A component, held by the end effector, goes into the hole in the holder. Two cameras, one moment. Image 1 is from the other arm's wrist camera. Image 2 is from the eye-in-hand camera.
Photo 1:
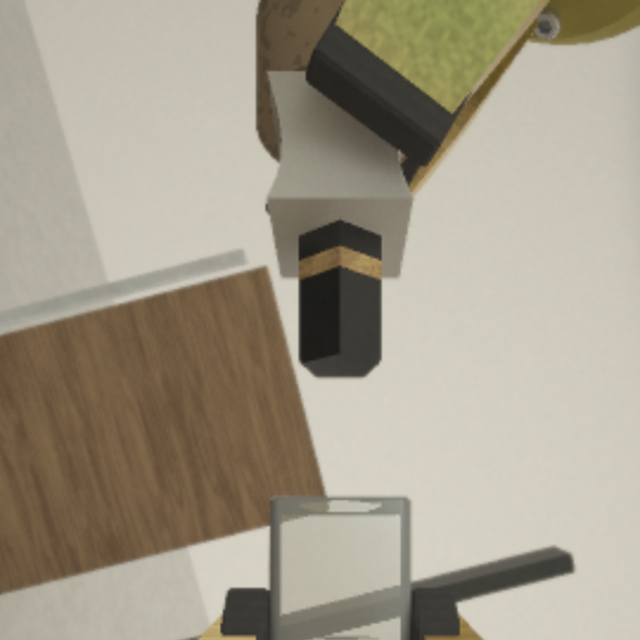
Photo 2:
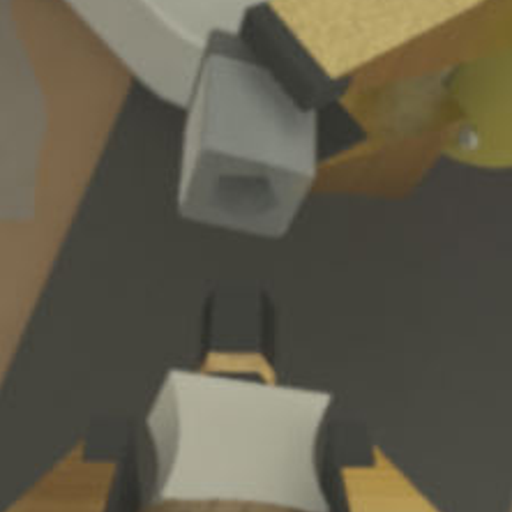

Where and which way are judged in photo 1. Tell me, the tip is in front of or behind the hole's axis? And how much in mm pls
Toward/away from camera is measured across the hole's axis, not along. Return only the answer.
0 mm
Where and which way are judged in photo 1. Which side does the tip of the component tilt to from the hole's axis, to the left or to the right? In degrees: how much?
0°
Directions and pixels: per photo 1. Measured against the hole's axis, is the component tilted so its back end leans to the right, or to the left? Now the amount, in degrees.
0°
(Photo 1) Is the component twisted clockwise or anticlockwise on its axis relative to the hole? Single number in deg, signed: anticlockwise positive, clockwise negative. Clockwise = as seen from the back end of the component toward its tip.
0
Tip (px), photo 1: (340, 368)
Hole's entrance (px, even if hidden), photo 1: (340, 506)
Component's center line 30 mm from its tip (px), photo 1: (340, 146)
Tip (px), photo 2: (239, 300)
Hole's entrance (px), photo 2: (244, 197)
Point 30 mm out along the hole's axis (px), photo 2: (235, 373)
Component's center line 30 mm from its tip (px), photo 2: (230, 503)
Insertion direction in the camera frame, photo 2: [0.03, -0.92, 0.39]
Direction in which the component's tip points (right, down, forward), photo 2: [0.02, -0.92, 0.38]
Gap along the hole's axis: 18 mm
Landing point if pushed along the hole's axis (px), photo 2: (243, 197)
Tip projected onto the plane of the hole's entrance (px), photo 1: (340, 506)
